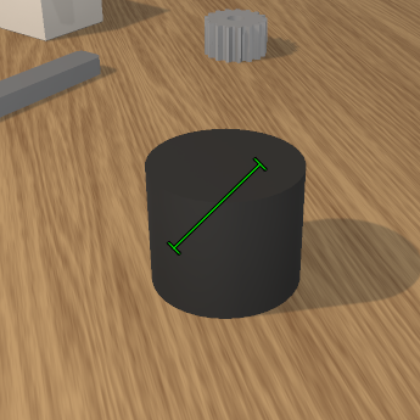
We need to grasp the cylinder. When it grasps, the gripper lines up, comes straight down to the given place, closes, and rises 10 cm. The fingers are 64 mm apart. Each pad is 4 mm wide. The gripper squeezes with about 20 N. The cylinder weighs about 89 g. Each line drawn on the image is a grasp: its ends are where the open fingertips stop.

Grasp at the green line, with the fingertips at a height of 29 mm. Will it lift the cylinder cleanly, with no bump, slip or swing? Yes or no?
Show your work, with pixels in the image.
Open fingertips: [173, 248] and [260, 164]
Way in: clear.
The fingers overlap it by 16 mm from their tips.
Width at the pads: 52 mm
Once gripped, the pads press on it head-on.
Weight: about 89 g
Center of mass: [226, 220], 2 mm horizontally from the middle of where it's gripped
The pads can hold that.
Answer: Yes
